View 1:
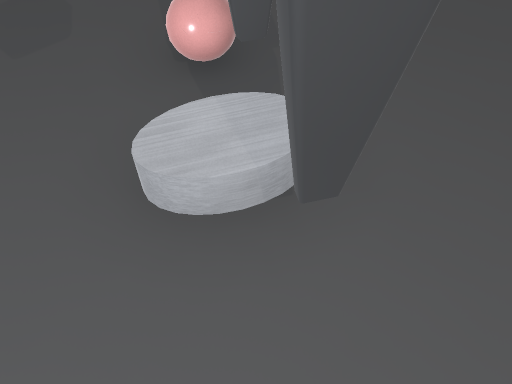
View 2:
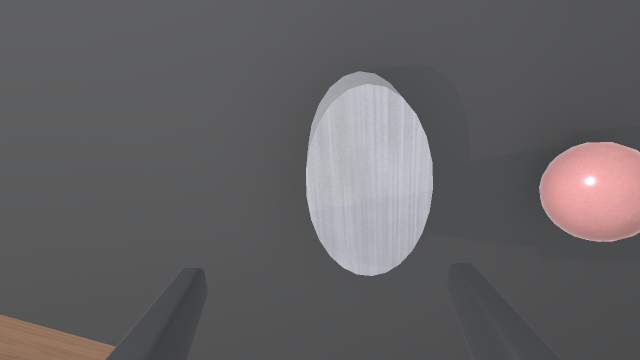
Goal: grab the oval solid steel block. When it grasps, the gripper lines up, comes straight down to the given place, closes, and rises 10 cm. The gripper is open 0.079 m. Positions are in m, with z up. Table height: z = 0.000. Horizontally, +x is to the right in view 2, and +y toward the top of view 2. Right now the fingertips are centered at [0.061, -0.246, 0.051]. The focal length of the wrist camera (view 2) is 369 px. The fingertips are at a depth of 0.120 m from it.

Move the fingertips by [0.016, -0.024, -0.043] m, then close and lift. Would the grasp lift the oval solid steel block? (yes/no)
no

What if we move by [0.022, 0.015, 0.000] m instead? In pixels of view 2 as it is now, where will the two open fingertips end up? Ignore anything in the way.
[271, 243] and [527, 237]

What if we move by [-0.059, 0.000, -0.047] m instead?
[103, 208] and [281, 205]

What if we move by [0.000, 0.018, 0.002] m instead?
[196, 239] and [459, 234]

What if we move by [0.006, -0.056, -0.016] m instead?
[247, 357] and [431, 354]
